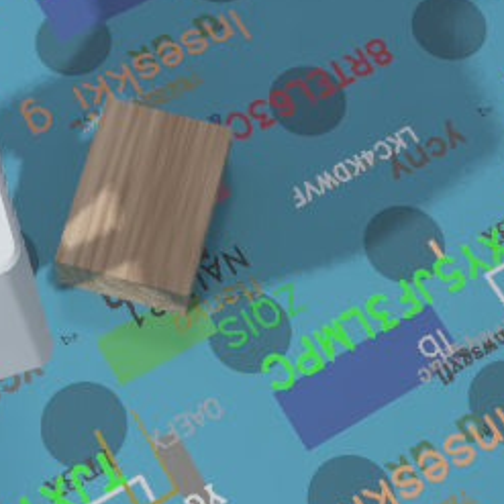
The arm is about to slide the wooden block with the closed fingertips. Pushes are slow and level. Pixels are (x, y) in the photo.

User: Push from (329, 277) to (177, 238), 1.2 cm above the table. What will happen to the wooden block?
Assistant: It slides, and turns clockwise by about 15° (seen from above).
